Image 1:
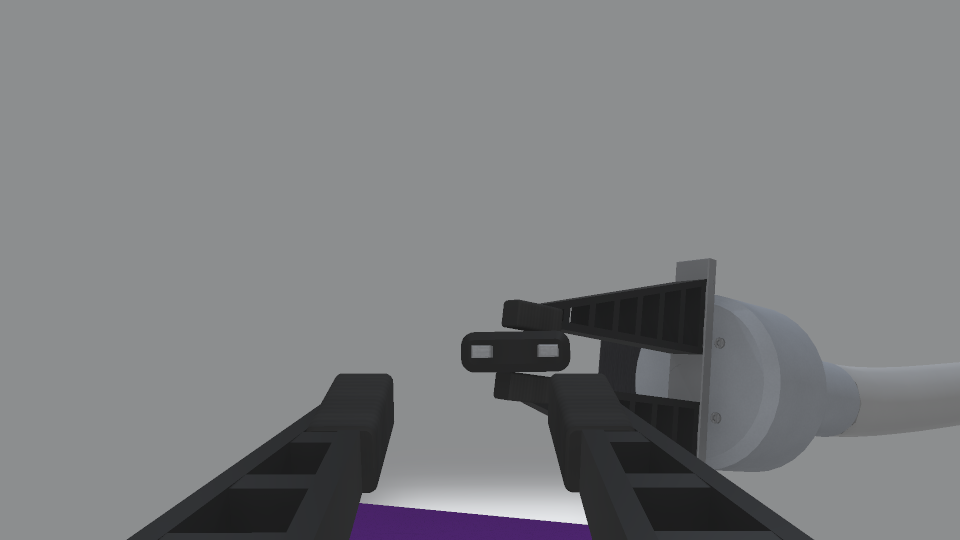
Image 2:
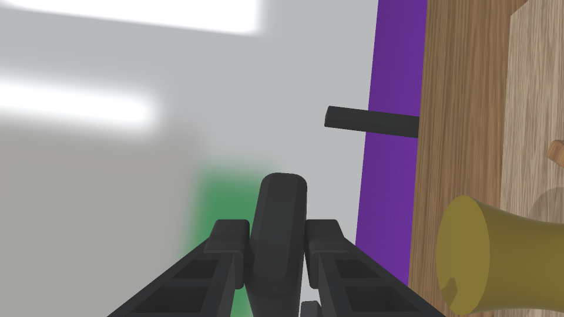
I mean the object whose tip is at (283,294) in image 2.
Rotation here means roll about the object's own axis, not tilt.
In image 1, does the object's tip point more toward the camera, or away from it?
toward
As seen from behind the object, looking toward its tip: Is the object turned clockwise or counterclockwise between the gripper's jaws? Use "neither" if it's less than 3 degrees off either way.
clockwise
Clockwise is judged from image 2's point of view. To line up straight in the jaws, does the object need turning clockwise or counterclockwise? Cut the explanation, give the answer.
counterclockwise
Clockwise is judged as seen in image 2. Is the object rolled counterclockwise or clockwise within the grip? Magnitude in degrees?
clockwise, 8 degrees
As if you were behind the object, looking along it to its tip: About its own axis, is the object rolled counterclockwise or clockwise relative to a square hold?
clockwise
